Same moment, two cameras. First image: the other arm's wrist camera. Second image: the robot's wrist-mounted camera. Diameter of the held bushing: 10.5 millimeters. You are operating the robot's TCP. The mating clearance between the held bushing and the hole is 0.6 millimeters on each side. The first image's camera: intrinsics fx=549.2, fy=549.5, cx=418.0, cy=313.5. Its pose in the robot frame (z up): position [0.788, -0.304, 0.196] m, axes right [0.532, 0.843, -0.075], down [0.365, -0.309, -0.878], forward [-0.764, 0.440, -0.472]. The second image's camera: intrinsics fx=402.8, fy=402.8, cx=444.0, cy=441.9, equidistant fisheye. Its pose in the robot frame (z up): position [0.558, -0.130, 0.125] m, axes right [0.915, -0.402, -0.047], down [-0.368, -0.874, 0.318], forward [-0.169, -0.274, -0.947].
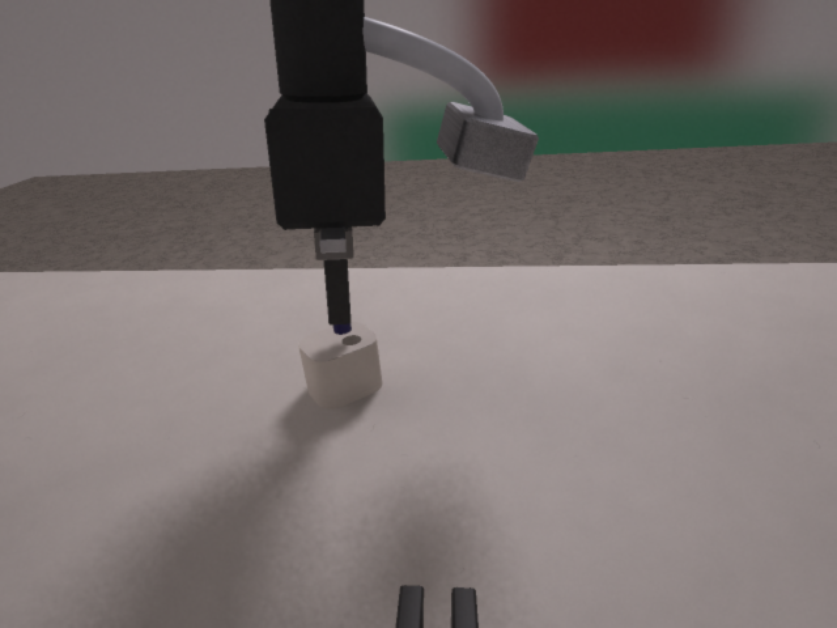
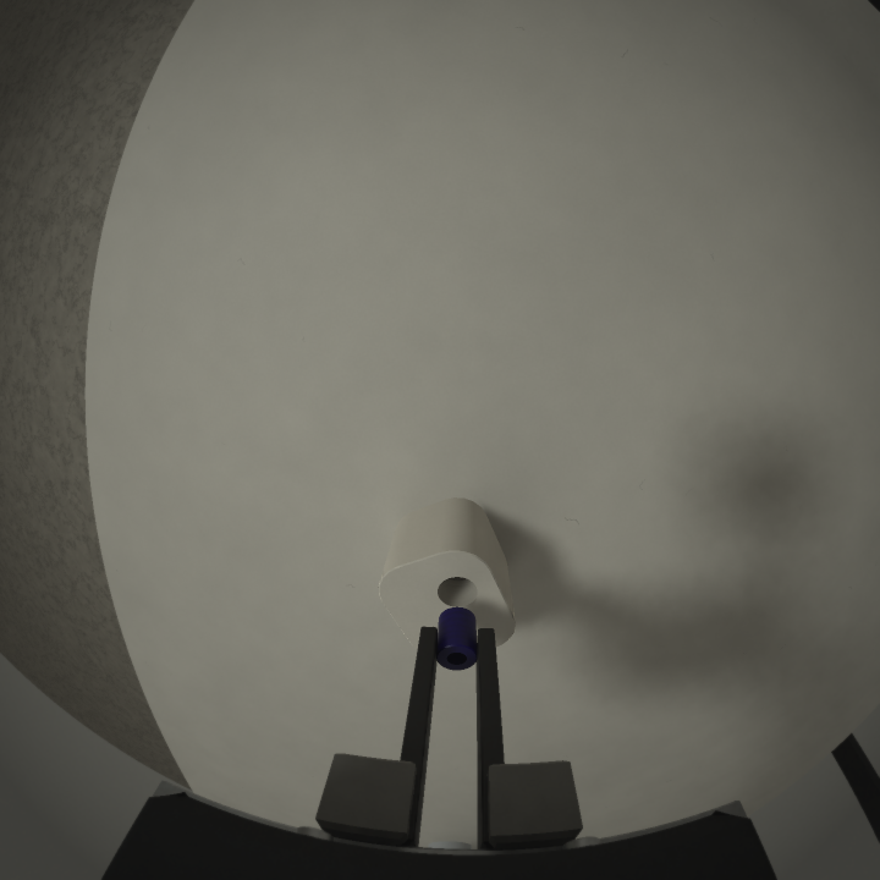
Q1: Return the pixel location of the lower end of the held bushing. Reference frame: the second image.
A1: (457, 620)
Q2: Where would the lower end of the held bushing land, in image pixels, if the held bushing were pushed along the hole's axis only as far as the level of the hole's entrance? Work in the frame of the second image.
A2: (457, 602)
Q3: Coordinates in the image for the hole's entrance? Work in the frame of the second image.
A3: (457, 592)
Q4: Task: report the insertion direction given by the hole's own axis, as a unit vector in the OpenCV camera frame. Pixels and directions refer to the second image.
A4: [0.05, -0.32, 0.95]
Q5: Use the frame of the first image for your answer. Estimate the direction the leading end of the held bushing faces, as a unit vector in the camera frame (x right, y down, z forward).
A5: [0.07, 0.87, 0.49]
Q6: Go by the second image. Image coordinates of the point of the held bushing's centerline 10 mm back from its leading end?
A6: (457, 645)
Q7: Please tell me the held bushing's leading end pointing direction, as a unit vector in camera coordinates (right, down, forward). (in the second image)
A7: [0.03, -0.32, 0.95]
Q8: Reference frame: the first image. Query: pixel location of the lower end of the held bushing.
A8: (342, 329)
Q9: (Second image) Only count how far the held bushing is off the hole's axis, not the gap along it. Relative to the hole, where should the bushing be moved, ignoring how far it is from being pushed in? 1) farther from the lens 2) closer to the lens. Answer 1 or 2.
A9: 2
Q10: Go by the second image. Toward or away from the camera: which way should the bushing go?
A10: Toward the camera
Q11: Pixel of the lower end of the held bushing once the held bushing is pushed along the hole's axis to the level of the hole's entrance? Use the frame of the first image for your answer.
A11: (344, 341)
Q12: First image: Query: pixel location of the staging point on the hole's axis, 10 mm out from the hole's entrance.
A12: (349, 325)
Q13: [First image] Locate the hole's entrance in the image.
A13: (351, 340)
